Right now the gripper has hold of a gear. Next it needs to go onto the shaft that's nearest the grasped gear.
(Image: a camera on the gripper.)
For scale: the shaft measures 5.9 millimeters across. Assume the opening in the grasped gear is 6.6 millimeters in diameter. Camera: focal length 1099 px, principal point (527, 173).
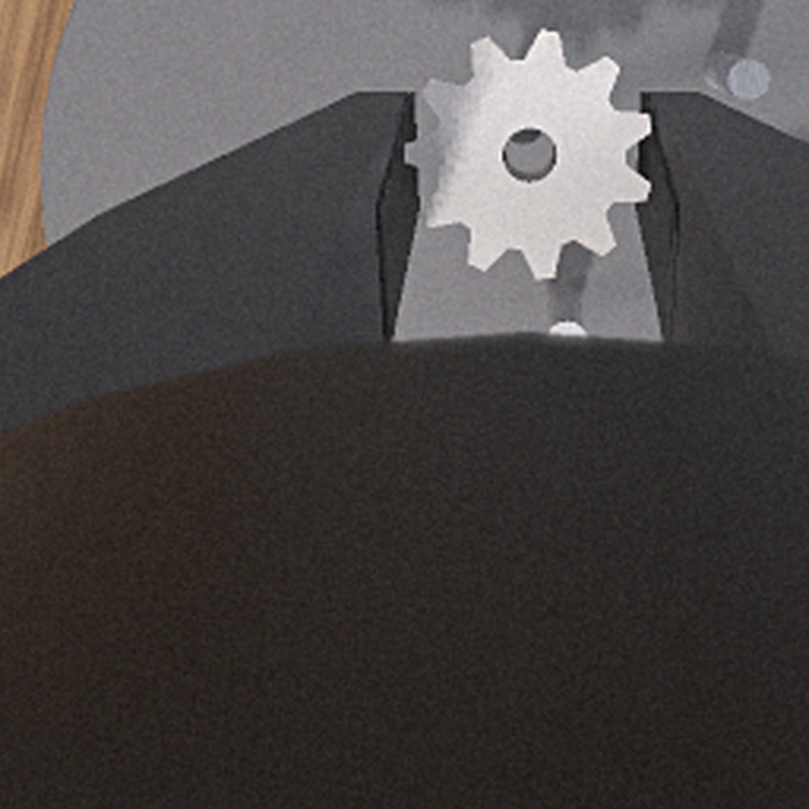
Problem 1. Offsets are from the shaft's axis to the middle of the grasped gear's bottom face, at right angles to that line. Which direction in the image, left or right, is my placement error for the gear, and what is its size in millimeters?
Right, 0.9 mm
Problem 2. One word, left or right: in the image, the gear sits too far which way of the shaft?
right
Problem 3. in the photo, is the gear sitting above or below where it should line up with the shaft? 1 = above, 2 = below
2
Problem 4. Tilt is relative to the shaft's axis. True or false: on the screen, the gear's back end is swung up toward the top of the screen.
True
